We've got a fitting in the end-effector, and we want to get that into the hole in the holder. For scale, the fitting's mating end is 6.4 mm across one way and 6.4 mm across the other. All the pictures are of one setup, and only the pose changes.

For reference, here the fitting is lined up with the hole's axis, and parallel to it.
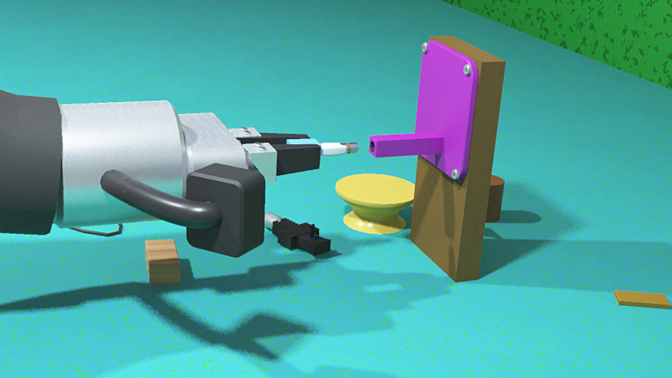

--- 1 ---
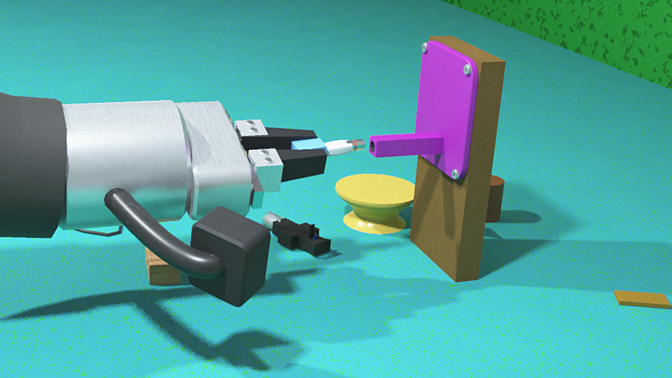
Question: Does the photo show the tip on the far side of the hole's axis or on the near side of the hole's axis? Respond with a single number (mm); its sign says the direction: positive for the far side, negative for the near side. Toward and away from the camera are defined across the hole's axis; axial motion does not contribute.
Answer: -9.8
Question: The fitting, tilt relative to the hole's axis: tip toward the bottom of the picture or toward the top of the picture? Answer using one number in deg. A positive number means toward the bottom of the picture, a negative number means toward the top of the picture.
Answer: -5
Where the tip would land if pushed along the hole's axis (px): (378, 143)

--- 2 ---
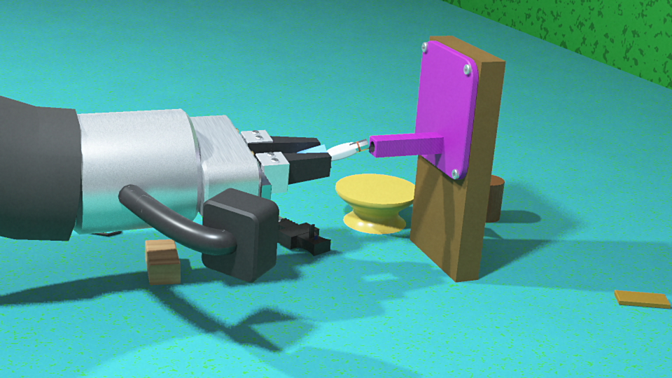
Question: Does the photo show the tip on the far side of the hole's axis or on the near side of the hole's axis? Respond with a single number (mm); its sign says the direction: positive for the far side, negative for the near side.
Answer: 1.5
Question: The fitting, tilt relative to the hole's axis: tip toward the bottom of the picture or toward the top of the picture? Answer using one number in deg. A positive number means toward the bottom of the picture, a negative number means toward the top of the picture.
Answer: -14
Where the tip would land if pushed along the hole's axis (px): (371, 143)

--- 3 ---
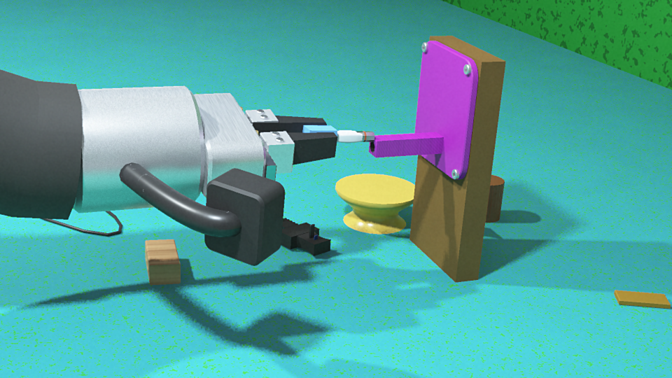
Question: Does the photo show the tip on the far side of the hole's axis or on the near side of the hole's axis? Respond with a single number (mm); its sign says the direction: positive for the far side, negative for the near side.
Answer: -2.3
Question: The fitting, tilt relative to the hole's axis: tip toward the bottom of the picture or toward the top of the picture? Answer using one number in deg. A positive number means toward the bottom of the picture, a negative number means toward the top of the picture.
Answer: 3
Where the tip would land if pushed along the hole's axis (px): (373, 136)

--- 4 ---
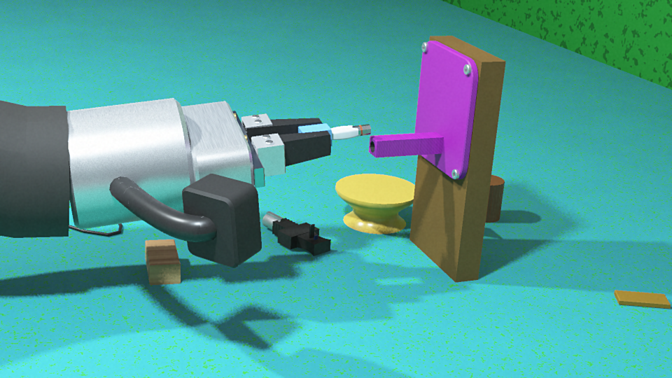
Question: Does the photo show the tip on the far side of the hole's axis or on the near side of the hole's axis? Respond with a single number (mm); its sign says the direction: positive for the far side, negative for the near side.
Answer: -2.1
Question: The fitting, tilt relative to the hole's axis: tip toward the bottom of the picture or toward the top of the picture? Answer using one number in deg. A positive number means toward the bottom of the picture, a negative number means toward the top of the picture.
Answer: -4
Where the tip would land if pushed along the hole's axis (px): (372, 129)

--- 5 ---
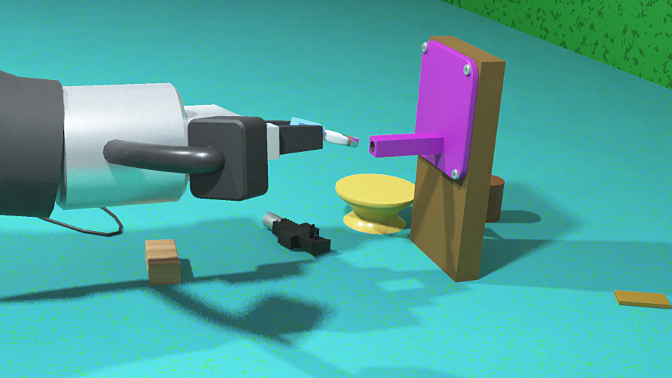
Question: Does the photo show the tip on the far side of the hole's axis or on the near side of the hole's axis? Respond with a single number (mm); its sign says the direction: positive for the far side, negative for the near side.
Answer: 3.3
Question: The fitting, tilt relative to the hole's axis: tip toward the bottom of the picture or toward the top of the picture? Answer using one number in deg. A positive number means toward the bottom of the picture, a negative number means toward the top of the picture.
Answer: 15
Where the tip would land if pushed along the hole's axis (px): (370, 142)

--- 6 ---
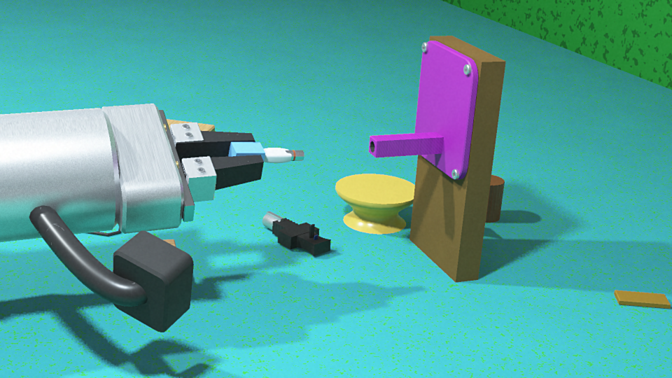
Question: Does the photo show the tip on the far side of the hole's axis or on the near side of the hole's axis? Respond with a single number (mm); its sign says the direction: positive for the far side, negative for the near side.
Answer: -5.1
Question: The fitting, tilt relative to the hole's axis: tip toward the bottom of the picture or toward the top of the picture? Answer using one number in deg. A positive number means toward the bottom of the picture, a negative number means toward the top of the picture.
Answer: 3
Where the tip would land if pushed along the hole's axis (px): (375, 150)
